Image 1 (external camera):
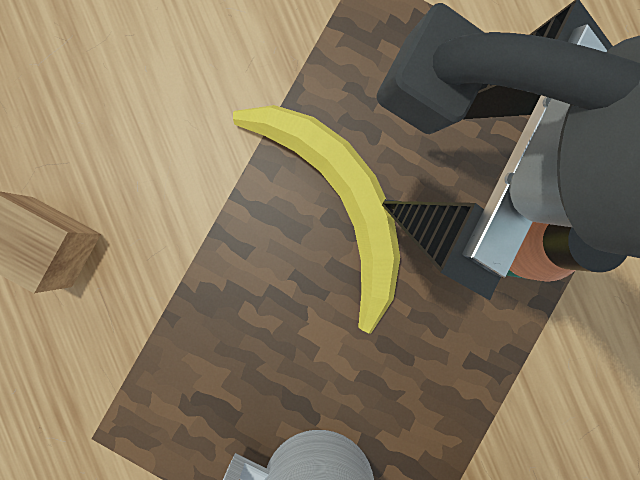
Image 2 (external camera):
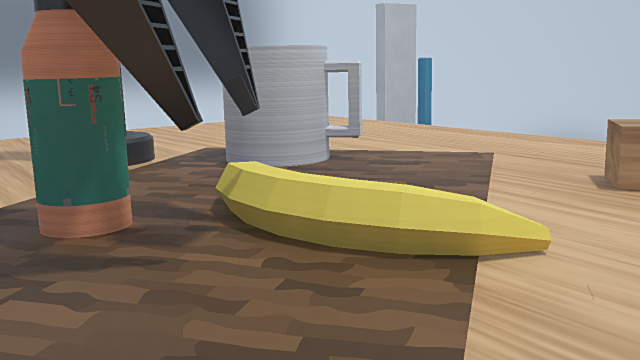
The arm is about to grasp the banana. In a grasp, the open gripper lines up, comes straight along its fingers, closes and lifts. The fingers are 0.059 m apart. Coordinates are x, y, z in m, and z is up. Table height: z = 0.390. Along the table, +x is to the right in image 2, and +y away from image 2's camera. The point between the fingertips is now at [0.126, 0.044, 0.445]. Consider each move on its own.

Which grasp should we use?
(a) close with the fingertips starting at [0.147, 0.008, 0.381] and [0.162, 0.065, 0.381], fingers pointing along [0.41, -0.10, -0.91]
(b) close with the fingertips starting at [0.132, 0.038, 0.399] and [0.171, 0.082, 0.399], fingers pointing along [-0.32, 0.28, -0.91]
(b)

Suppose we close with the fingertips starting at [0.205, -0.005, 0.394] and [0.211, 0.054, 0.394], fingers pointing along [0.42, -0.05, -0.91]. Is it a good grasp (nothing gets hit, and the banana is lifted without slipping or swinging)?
Yes

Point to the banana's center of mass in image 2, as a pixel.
[311, 201]
